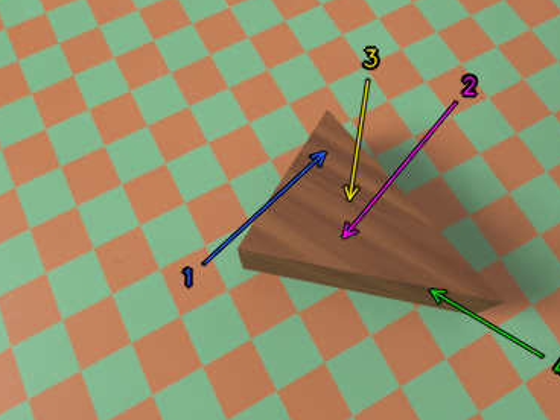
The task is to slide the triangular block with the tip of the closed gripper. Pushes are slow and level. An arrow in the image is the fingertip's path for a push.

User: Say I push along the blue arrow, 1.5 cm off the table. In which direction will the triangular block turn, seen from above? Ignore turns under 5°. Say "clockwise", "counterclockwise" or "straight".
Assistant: clockwise
